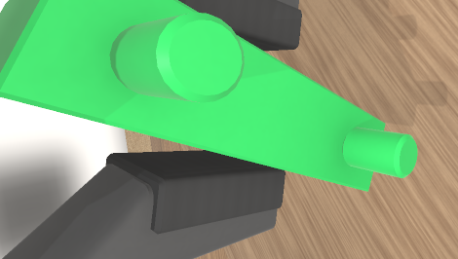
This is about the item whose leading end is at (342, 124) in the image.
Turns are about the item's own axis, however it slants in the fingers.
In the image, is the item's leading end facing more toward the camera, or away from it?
toward

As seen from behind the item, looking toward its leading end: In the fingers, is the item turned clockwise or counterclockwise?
counterclockwise

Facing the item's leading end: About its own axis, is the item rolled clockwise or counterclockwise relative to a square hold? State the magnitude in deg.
clockwise, 15.4 deg

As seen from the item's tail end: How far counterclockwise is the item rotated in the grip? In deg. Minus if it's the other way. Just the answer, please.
+15.4
